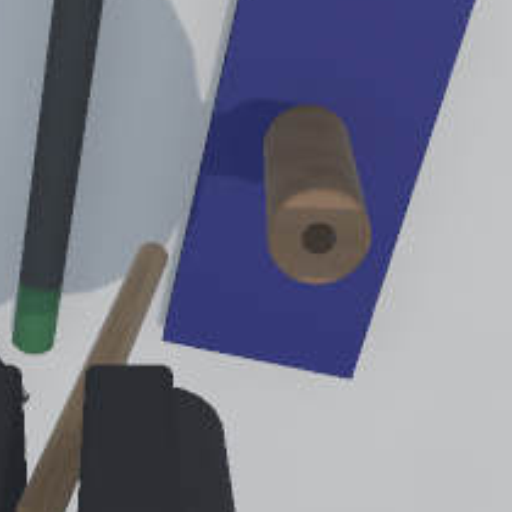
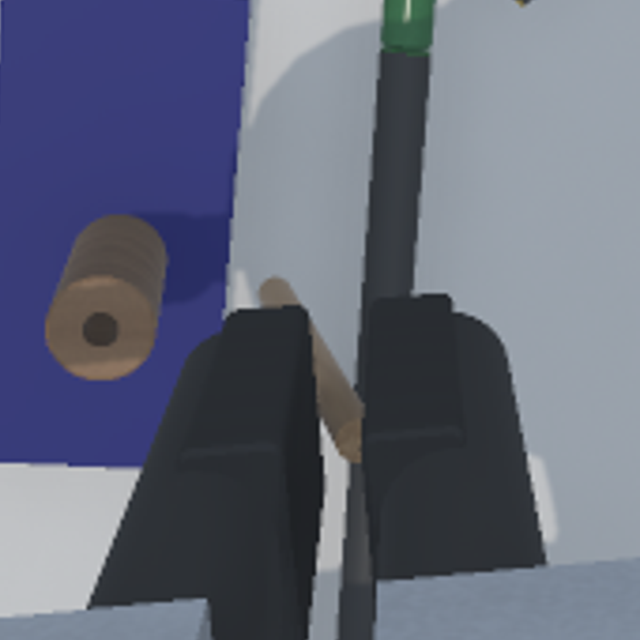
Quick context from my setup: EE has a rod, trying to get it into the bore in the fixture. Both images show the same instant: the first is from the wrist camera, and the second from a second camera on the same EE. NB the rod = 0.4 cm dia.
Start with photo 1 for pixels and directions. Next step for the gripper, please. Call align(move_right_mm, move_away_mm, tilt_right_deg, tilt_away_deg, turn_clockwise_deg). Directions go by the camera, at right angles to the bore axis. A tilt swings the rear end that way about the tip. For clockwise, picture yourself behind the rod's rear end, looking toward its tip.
align(20.6, -2.0, 6, 0, 0)
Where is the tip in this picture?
(152, 257)
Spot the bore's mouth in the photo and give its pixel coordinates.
(319, 238)
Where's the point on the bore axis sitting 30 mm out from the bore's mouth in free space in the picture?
(334, 352)
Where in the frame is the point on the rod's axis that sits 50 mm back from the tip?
(53, 481)
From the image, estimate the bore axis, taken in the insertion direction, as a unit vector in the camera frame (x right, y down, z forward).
[0.09, -0.50, 0.86]
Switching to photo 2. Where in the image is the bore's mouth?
(100, 329)
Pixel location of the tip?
(275, 293)
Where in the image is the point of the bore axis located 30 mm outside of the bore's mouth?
(79, 408)
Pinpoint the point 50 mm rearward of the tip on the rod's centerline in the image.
(345, 418)
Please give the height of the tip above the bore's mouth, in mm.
2 mm
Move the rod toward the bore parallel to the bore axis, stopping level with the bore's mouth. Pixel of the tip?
(274, 290)
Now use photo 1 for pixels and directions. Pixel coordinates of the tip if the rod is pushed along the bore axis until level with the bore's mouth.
(153, 251)
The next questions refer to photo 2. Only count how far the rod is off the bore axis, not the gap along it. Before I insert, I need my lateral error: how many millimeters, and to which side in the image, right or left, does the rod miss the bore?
20 mm, right
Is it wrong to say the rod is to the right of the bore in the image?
No
